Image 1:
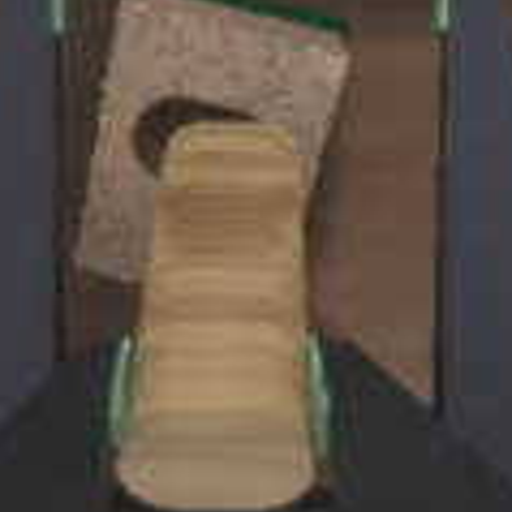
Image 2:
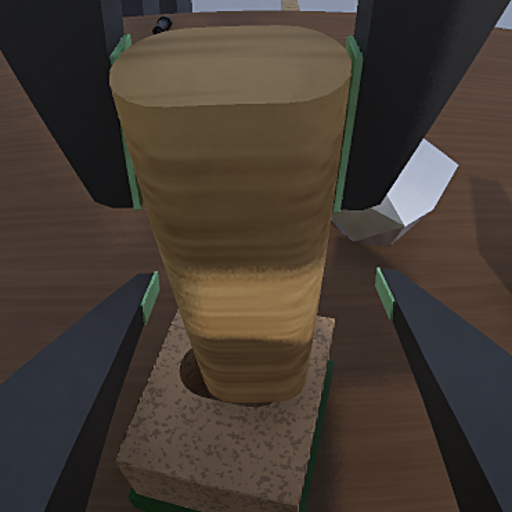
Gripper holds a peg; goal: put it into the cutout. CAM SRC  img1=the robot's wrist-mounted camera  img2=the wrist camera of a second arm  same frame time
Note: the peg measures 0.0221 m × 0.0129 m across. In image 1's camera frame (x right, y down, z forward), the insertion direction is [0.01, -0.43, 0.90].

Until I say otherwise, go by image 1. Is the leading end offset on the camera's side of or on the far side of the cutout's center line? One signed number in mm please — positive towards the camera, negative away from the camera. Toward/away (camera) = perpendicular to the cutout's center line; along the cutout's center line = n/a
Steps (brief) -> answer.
Image 1: leading end at [232, 158], cutout at [203, 147]
Image 2: leading end at [255, 373], cutout at [233, 372]
Let g be the gap along the axis, d the offset away from image 1's camera, and s the offset to the right in image 1
s ≈ 4.8 mm
In image 1 it looks 1.1 mm out along the axis: 0.26 g + 0.96 d - 0.05 s = 1.1
In image 2 it looks -0.7 mm out along the axis: 0.54 g - 0.83 d - 0.17 s = -0.7
Solving: g = 1.7 mm, d = 0.9 mm
Answer: -0.9
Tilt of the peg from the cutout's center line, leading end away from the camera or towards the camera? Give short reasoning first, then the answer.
If it were straight, the peg would be seen about 16° from end-on
It's seen about 27° from end-on
Its rear end leans 27 - 16 = 11° away from the camera, so its leading end points towards the camera
Answer: towards
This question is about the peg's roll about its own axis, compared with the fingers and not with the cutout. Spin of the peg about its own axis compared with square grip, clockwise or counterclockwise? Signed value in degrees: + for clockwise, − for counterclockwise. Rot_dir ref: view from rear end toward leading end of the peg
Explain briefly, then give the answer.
Across its leading end, its midline runs from [166, 157] to [297, 158]
Square in the fingers, that would run from [166, 157] to [297, 158]
So it's rolled about 0°
Answer: 0
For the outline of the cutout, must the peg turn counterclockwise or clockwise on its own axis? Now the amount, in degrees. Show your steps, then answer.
Across its leading end, its midline runs from [166, 157] to [297, 158]
Matched to the cutout, that would run from [168, 143] to [295, 172]
So it's rolled about 14° counterclockwise
Answer: 14° clockwise
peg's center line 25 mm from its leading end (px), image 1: [228, 235]
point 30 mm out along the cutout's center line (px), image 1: [196, 202]
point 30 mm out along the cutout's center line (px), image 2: [225, 279]
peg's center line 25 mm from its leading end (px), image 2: [250, 321]
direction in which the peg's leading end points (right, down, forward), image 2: [0.00, 0.53, 0.85]
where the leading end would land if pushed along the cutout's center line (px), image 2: [255, 377]
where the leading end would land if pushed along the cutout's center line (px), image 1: [232, 155]
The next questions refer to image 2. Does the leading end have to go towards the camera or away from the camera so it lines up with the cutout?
away
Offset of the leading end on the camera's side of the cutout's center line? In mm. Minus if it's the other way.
1.7
